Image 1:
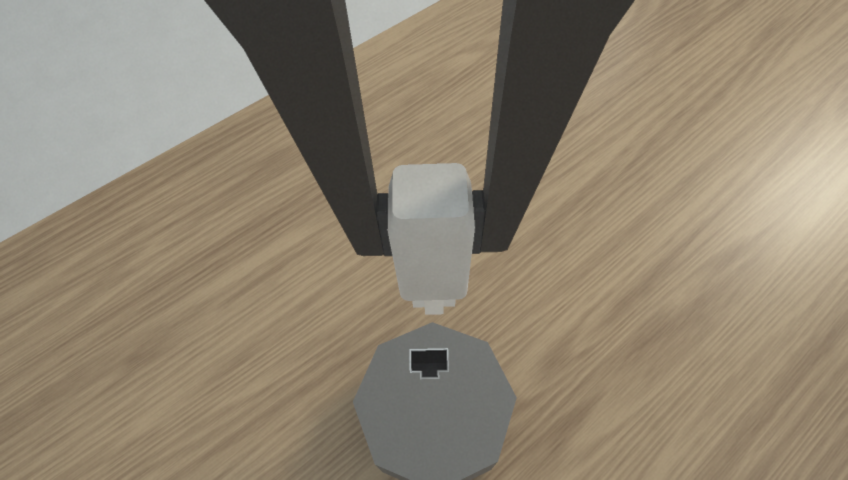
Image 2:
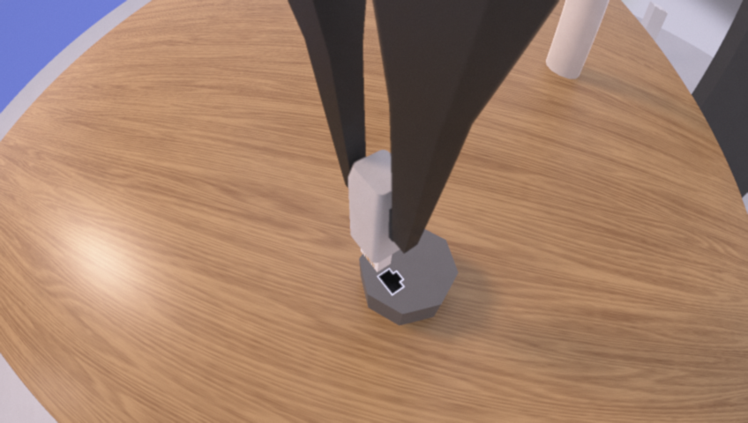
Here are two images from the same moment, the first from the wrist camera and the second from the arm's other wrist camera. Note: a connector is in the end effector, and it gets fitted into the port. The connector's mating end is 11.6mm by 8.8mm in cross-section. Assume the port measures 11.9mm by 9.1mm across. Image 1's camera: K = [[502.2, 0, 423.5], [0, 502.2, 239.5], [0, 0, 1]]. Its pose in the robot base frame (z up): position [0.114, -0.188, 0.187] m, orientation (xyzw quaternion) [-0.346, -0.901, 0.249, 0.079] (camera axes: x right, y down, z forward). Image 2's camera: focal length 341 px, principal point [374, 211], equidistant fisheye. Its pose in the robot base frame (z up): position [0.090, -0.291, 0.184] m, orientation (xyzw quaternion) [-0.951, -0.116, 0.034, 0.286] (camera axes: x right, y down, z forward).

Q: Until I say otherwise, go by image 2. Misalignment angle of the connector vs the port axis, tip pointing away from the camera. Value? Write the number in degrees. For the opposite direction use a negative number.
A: -1

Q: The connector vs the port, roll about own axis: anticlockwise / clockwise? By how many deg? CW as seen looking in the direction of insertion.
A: 0 degrees

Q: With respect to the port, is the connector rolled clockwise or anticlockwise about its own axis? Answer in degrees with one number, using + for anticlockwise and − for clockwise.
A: 0

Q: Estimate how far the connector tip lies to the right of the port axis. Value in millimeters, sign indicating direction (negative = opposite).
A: -8

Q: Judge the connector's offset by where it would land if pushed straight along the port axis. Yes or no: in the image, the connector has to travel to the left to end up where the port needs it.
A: No

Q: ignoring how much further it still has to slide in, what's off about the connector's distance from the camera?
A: it's too close

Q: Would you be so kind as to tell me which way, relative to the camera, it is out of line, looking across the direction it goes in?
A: Toward the camera

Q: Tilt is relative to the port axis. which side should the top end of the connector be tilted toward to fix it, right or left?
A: left
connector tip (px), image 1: [433, 296]
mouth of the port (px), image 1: [429, 360]
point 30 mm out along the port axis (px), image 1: [426, 328]
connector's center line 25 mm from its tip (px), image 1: [432, 256]
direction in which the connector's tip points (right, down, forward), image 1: [0.03, 0.47, 0.88]
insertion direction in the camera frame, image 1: [0.03, 0.50, 0.86]
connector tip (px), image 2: [375, 257]
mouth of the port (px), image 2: [390, 281]
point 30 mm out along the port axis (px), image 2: [393, 255]
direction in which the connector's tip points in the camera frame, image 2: [-0.03, 0.57, 0.82]
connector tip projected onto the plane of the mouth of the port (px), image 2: [375, 287]
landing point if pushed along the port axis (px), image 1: [435, 336]

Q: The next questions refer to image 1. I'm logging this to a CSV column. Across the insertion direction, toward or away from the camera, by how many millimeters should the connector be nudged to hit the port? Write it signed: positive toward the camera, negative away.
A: 8

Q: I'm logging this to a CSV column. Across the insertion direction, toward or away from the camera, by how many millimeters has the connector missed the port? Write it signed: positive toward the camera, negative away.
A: -8
